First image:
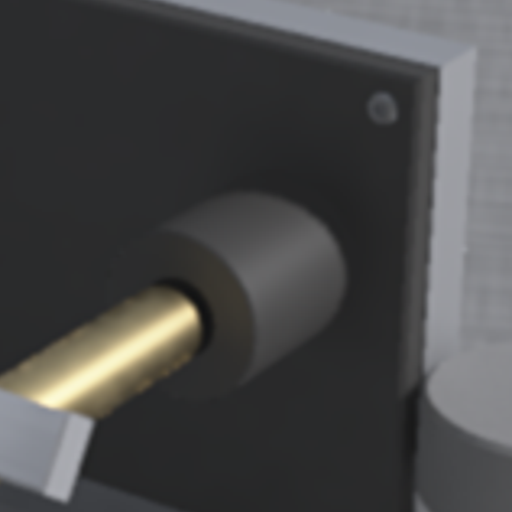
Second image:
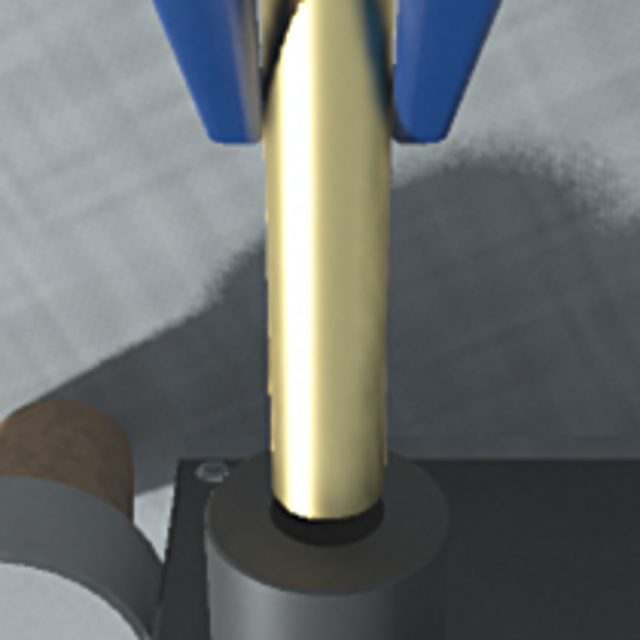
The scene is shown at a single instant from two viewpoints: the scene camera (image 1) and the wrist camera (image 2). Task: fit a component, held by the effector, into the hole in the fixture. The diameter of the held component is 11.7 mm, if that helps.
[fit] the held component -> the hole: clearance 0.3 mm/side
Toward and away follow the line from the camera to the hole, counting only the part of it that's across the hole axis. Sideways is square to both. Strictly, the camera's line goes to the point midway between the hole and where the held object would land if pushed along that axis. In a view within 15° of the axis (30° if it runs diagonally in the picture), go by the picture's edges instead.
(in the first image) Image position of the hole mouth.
(179, 317)

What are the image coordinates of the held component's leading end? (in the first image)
(165, 325)

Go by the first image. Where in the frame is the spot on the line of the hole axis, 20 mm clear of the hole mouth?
(102, 365)

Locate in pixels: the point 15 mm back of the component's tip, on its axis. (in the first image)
(107, 361)

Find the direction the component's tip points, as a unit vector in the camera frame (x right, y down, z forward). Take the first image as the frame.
[0.57, -0.23, 0.78]

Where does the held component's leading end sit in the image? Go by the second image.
(328, 482)

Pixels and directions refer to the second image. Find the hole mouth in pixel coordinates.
(327, 509)

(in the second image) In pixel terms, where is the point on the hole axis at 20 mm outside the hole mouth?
(326, 349)

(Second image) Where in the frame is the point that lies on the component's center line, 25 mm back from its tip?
(328, 275)

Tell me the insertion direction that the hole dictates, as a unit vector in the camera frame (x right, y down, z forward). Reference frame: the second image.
[0.01, 0.87, 0.49]

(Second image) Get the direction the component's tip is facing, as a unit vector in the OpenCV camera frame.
[0.01, 0.87, 0.49]

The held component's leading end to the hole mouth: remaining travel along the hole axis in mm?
3.5 mm

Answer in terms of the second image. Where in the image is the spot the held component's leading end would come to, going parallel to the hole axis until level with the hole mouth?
(328, 509)

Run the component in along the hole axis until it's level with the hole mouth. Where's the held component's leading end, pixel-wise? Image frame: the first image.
(178, 317)

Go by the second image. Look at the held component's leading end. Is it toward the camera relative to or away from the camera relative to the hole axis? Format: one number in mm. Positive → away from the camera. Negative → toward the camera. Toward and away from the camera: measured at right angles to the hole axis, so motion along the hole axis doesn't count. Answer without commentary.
0.0

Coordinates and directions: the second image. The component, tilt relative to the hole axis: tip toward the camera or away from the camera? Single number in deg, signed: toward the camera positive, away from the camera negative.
0.0

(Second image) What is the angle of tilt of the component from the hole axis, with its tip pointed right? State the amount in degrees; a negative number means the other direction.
0.0

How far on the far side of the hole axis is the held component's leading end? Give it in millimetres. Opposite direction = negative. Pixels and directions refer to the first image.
0.1
